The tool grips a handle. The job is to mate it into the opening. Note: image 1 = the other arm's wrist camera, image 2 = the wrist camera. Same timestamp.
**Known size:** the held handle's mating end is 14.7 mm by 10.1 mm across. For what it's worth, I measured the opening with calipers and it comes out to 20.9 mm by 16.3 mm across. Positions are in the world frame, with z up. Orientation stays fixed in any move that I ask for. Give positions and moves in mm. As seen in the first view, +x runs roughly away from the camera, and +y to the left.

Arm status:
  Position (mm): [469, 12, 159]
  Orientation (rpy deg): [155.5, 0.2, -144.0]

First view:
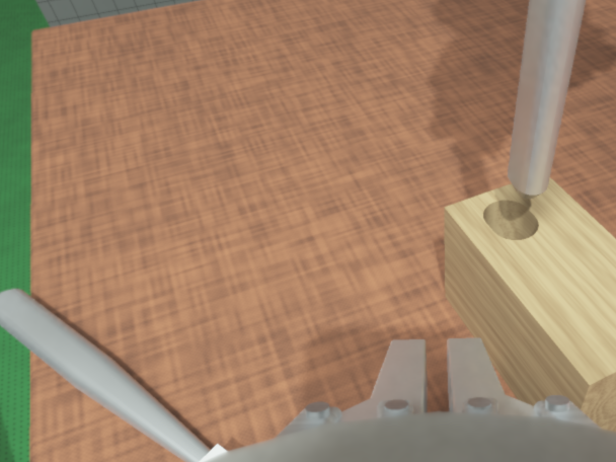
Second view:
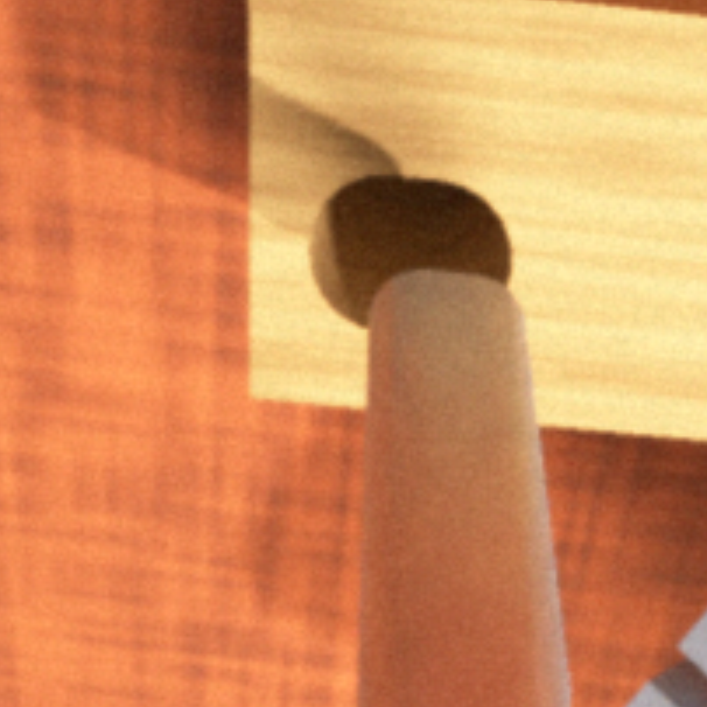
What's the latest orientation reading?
[155.5, 0.2, -144.0]
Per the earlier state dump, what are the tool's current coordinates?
[469, 12, 159]
